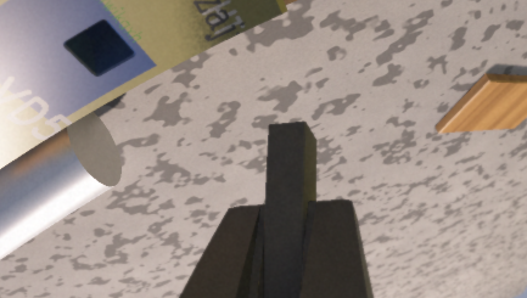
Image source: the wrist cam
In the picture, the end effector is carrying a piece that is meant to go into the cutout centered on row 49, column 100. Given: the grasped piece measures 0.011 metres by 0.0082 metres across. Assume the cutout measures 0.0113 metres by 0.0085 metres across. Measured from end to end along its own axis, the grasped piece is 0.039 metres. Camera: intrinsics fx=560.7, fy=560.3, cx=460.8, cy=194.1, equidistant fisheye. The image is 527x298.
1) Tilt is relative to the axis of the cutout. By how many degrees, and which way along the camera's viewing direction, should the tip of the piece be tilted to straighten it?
6° away from the camera
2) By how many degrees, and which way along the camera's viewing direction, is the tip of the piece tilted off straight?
6° toward the camera
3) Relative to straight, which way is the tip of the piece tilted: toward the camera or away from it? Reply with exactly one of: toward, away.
toward
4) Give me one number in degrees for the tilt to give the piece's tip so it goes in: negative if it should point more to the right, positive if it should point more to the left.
+21°
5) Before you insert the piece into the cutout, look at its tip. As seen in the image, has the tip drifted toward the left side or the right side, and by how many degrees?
The right side, 21 degrees
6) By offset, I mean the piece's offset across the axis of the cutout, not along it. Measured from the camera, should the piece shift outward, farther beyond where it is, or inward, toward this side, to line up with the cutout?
Inward
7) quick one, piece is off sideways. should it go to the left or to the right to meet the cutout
to the left
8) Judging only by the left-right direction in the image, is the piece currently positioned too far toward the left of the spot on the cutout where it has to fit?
No
